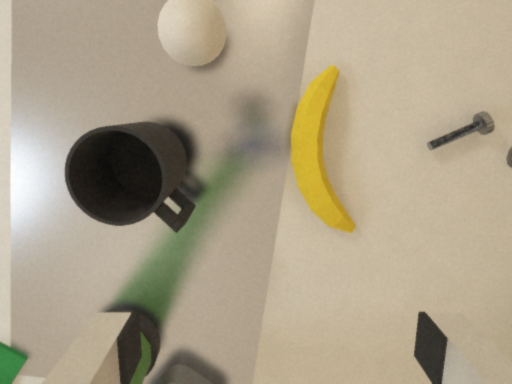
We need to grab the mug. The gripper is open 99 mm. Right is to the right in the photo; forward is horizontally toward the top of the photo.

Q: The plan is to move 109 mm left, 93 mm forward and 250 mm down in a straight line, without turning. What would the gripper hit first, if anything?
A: The mug
